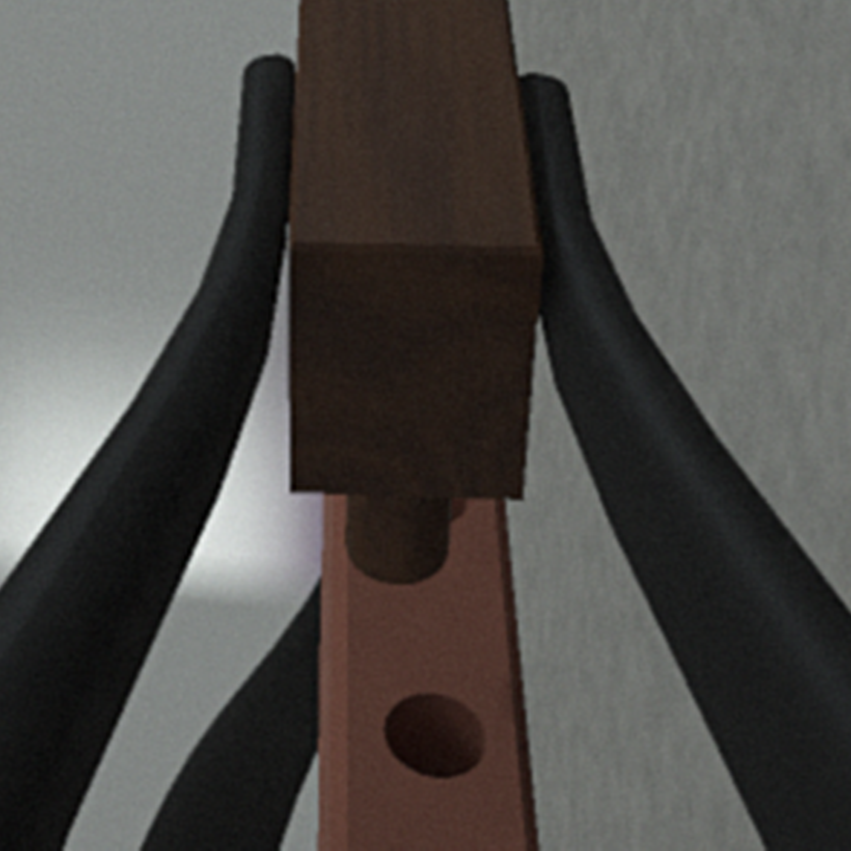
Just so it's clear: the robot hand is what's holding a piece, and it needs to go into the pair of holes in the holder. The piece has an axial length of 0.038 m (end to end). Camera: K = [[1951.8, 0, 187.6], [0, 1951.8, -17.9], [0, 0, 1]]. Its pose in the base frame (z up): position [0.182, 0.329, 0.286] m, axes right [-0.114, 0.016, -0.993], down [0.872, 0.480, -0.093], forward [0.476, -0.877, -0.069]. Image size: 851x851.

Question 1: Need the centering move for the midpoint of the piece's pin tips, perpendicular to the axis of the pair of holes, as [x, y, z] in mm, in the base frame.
[-0.5, -1.8, -5.7]
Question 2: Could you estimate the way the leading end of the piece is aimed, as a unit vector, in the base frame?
[0.99, -0.03, -0.14]
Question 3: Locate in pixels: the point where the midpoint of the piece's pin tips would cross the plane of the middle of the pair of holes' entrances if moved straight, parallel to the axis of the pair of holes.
(369, 620)
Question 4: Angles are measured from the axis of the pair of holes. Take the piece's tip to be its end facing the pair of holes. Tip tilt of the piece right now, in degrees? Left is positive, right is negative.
-4°
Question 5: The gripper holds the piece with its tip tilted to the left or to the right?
The tip is tilted to the right.
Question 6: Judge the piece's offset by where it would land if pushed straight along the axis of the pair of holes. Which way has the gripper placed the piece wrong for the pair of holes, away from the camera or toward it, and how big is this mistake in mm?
Toward the camera, 3 mm.
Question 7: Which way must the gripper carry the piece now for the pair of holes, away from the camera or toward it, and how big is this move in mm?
Away from the camera, 3 mm.
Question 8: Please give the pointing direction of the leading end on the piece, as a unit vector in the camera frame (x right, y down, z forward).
[0.03, 0.86, 0.51]
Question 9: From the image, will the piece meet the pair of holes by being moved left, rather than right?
No
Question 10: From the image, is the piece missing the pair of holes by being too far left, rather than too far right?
Yes
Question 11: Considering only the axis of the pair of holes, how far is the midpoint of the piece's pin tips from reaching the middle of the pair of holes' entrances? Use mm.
24 mm
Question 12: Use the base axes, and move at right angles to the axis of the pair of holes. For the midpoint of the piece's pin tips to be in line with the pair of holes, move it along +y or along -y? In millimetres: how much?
2 mm -y
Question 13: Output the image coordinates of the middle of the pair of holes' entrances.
(429, 605)
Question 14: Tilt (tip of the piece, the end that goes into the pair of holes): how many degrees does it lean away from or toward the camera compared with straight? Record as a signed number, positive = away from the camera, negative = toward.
2°
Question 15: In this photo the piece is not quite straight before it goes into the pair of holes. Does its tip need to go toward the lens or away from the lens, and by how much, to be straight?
Toward the lens, 2°
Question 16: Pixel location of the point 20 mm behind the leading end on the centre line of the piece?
(399, 234)
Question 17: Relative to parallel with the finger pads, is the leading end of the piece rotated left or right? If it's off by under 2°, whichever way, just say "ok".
right
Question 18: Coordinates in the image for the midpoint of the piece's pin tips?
(393, 422)
